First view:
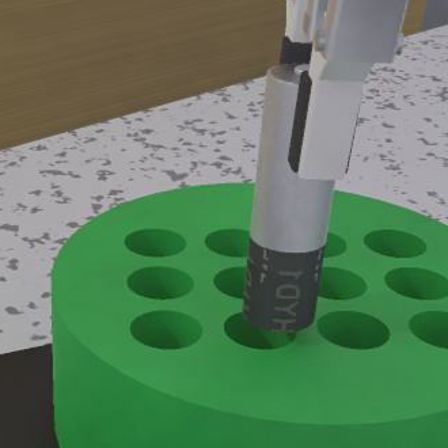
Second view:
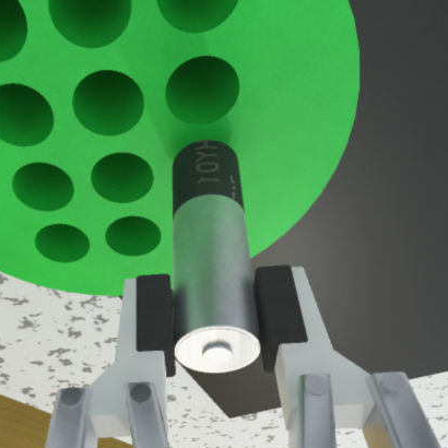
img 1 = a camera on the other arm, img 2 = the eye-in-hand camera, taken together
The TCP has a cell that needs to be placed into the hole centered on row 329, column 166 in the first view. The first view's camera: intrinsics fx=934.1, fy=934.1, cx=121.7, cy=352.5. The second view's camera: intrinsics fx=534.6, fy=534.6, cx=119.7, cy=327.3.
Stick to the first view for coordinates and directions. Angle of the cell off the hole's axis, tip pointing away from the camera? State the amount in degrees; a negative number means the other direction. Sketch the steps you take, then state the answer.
If it were straight, the cell would be seen about 59° from end-on
It's seen about 61° from end-on
Its back end leans 61 - 59 = 2° away from the camera, so its tip points towards the camera
Answer: -2
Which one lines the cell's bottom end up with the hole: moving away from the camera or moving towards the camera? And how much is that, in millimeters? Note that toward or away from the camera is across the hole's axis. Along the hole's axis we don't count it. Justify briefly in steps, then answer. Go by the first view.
The first view: tip at (278, 315), hole at (166, 329)
The second view: tip at (205, 167), hole at (206, 229)
Let g be the gap along the axis, d the offset away from the first view's camera, and s the offset to the right in the first view
s ≈ 32.0 mm
In the first view it looks 5.9 mm out along the axis: 0.84 g + 0.53 d - 0.04 s = 5.9
In the second view it looks 1.7 mm across the axis (right is positive): -0.98 d + 0.22 s = 1.7
Solving: g = 5.1 mm, d = 5.4 mm
Answer: towards, 5.4 mm
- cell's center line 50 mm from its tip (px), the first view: (299, 149)
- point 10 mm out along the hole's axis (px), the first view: (167, 299)
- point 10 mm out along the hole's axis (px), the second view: (208, 249)
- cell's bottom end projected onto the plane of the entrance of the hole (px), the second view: (203, 157)
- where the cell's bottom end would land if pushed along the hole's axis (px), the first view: (276, 329)
